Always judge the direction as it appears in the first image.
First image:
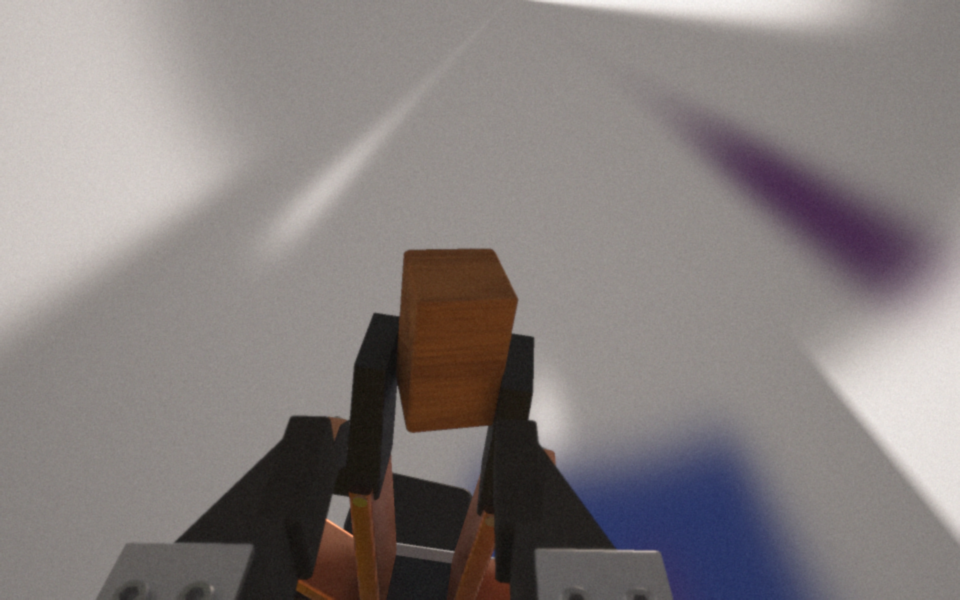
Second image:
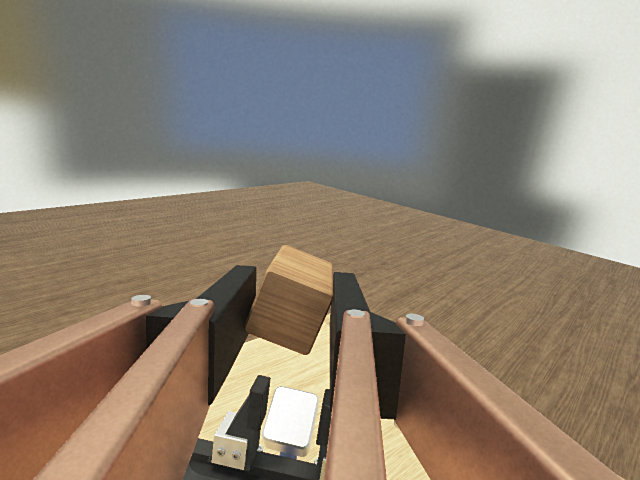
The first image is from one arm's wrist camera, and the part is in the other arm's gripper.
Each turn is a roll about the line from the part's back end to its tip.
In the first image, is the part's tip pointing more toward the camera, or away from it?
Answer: Toward
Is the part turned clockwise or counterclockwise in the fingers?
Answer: Counterclockwise
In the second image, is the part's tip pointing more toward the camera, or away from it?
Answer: Away
